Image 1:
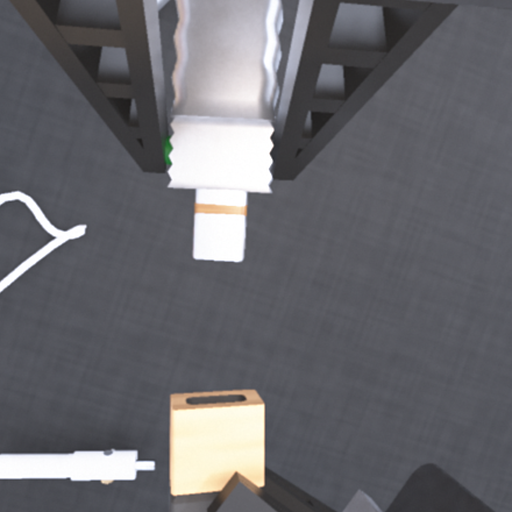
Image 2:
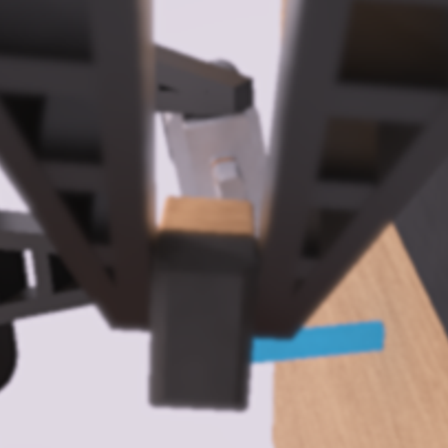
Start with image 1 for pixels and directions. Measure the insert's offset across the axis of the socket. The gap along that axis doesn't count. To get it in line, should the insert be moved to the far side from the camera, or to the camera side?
To the camera side, 3.8 mm.
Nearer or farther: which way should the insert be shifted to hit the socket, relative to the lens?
Nearer
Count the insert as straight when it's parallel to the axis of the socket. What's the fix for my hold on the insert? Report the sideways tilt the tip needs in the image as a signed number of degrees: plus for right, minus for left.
2°
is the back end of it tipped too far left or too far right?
right
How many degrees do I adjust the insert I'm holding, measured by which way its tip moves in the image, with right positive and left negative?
2°
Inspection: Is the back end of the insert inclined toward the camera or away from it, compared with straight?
The back end is inclined 4° toward the camera.
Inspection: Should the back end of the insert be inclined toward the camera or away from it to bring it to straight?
The back end should be inclined 4° away from the camera.
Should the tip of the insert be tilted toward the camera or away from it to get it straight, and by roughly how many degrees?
Toward the camera, 4°
